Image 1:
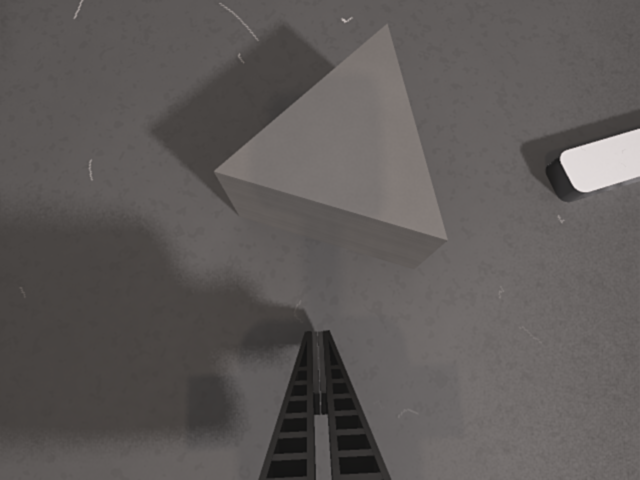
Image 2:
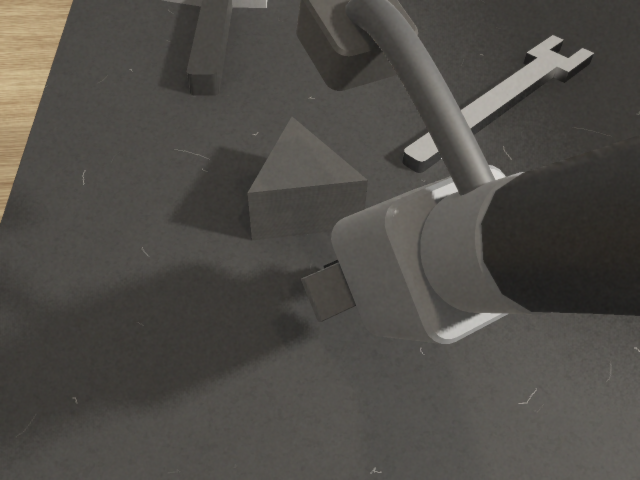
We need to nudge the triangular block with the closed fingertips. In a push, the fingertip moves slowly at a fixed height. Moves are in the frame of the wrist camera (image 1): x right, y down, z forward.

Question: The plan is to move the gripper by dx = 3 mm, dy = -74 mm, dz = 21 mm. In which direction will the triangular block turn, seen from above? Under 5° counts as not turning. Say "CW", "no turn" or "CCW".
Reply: CW

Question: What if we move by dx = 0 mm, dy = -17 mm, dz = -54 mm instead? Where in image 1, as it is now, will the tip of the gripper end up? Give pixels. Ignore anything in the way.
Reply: (316, 330)
